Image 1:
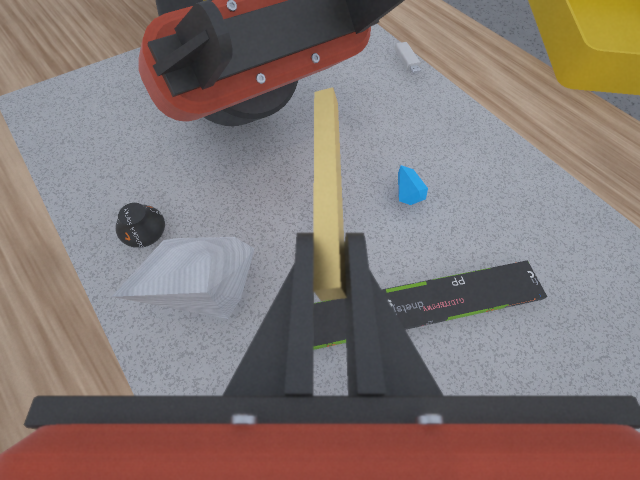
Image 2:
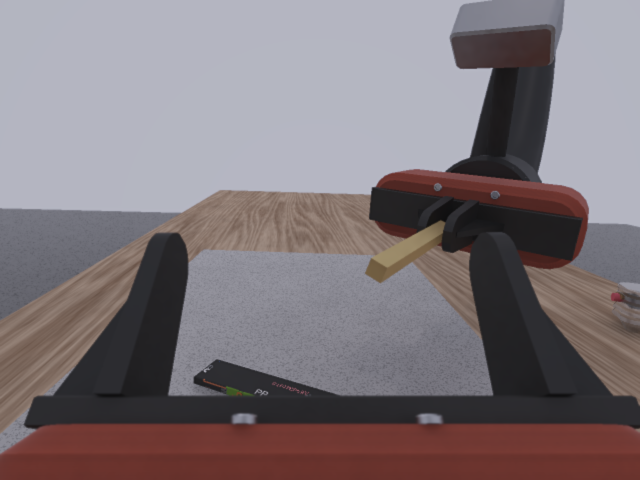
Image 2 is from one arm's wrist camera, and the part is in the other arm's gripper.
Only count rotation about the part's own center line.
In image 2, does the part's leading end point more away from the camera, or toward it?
Toward
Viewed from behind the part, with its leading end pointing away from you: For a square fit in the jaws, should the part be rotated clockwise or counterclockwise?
Clockwise
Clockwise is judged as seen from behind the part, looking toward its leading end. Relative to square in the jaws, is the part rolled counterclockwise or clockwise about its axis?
Counterclockwise
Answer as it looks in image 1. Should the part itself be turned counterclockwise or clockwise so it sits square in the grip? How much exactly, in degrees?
Clockwise, 17°
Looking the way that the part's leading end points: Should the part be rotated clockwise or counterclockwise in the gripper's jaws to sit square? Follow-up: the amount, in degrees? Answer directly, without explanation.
Clockwise, 17°
